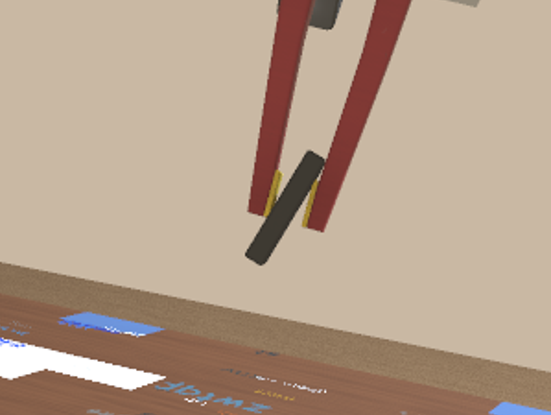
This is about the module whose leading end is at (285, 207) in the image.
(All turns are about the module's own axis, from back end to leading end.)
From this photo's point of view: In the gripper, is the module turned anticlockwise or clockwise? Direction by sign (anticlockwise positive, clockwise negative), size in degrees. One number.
-16
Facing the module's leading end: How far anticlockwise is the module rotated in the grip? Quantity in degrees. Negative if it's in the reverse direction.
-16
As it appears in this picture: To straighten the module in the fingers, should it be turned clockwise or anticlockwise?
anticlockwise
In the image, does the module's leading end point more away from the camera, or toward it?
toward
